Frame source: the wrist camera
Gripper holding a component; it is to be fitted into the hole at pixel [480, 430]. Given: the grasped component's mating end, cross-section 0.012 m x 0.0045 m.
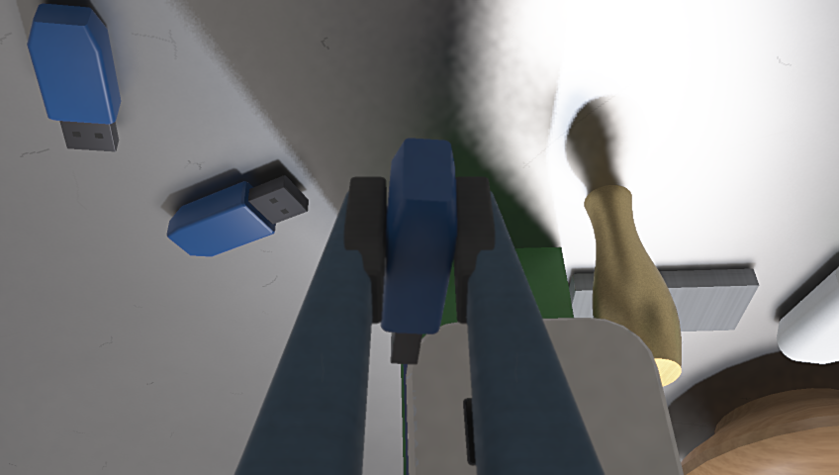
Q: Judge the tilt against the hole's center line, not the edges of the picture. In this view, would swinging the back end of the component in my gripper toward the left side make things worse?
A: No

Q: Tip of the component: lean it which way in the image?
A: Right

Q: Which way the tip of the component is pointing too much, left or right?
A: It points too much to the left.

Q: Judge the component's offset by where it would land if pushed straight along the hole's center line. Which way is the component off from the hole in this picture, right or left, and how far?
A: Left, 14.2 mm

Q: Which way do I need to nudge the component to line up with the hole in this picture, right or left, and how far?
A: Right, 14.2 mm

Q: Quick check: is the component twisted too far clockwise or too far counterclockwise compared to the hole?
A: clockwise

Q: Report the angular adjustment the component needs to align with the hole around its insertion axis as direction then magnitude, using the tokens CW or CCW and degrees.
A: CCW 2.1

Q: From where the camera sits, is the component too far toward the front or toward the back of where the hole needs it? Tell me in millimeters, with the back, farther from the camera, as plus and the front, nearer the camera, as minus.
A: +7.4 mm

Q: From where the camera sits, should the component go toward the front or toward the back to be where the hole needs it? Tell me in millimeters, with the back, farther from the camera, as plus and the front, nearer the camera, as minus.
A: -7.4 mm
